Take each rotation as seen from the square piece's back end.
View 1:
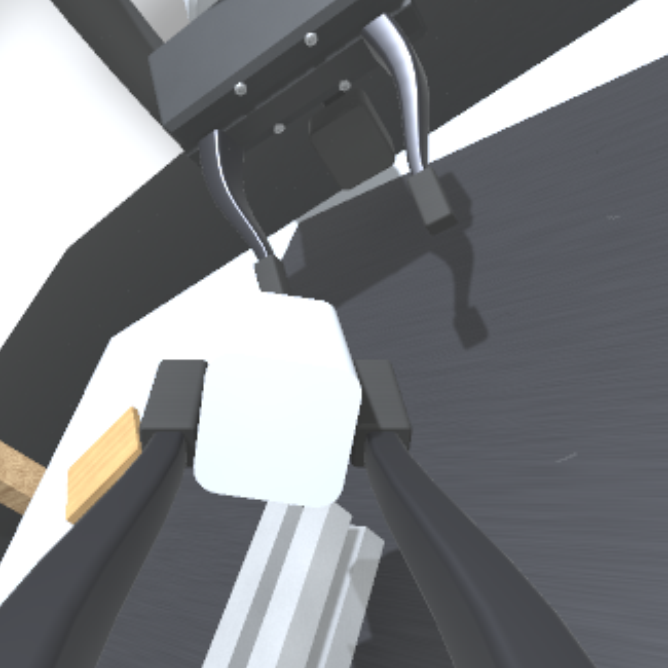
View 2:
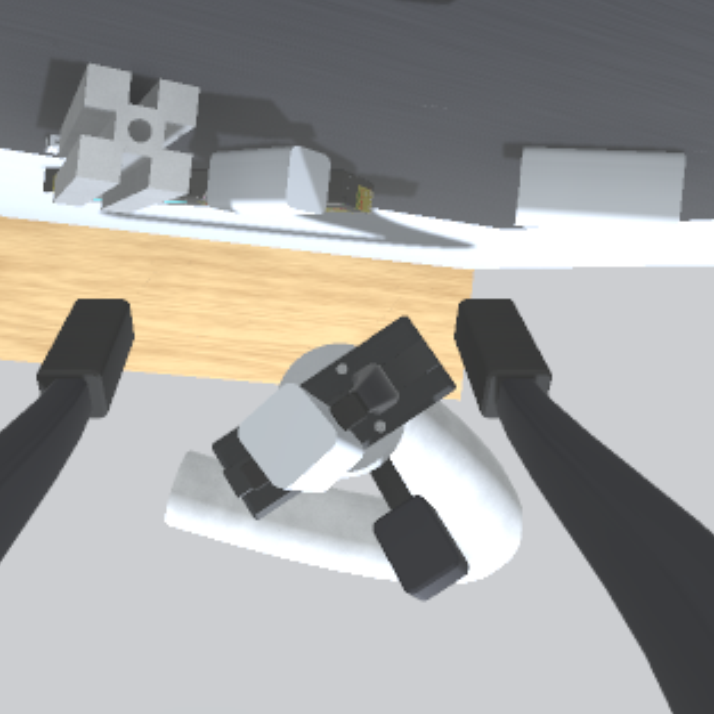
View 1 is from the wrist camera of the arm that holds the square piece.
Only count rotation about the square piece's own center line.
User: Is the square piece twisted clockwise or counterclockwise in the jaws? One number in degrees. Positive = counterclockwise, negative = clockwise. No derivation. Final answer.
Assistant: -8.6

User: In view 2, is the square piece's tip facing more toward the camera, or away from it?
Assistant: Toward
